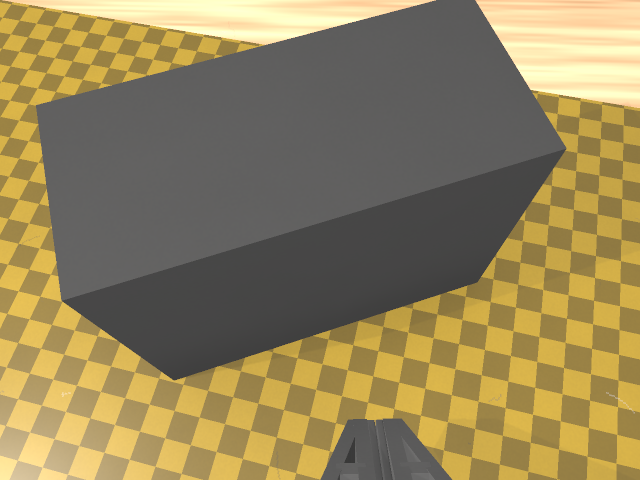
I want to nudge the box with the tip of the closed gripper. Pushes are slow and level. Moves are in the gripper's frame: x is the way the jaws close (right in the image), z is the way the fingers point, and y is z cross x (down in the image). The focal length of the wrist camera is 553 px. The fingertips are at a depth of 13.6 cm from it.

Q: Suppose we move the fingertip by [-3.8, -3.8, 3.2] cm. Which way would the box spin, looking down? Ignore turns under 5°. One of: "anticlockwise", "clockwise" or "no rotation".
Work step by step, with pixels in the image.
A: The push goes from [374, 436] to [232, 253].
In the image, it goes mostly up.
The center of mass is at [302, 212]. Projected to the push's height, it's at [303, 221].
The push's line passes left of the center of mass.
Pushing up, left of the center of mass, turns it clockwise.
Answer: clockwise
